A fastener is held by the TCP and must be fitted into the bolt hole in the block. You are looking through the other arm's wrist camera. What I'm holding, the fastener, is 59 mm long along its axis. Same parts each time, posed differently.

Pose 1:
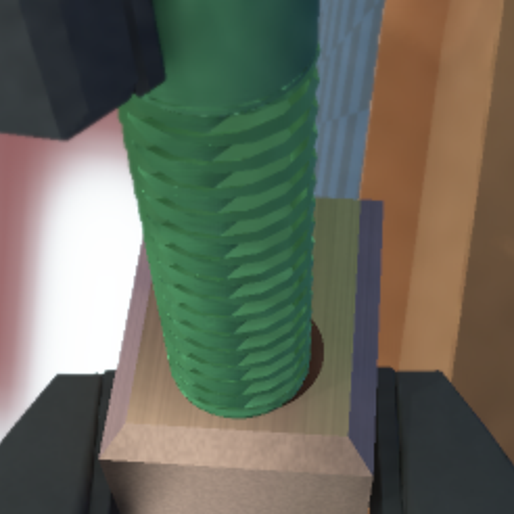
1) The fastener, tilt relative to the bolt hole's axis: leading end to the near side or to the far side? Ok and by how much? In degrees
0.0°
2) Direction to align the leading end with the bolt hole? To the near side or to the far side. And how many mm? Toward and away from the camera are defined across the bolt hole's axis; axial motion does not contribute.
1.2 mm to the far side
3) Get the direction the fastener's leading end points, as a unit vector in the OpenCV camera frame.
[0.02, 0.46, 0.89]

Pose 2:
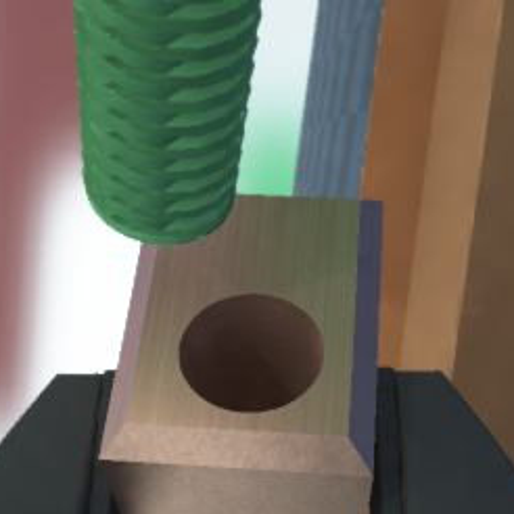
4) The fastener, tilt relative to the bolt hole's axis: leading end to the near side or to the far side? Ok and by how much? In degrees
2.1° to the far side
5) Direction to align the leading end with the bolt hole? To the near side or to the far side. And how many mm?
8.2 mm to the near side
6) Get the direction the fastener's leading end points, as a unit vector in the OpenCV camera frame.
[-0.14, 0.44, 0.89]

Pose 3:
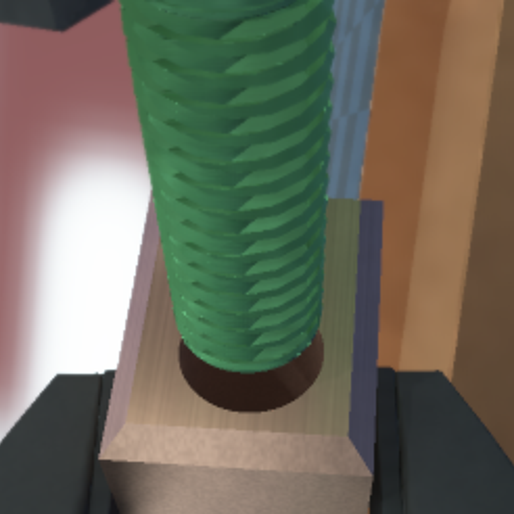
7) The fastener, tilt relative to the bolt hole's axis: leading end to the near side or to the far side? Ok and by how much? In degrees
0.0°
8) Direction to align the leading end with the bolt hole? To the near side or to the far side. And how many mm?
0.0 mm
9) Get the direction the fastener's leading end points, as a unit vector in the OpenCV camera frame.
[0.02, 0.46, 0.89]

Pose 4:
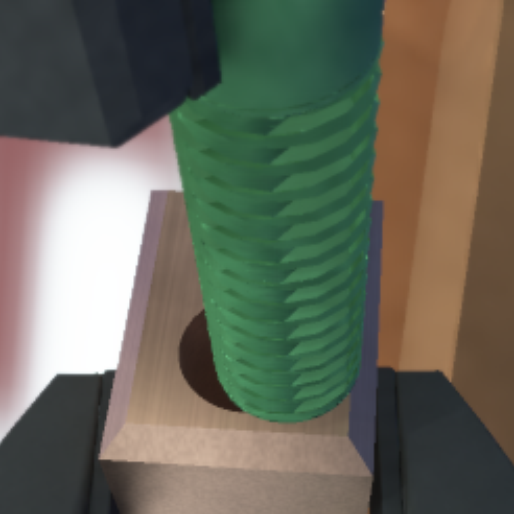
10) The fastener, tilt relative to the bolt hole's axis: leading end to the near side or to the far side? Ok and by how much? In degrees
1.4° to the far side
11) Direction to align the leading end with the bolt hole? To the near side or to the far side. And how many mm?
3.1 mm to the far side
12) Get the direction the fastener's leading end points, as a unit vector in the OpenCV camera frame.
[0.05, 0.43, 0.90]
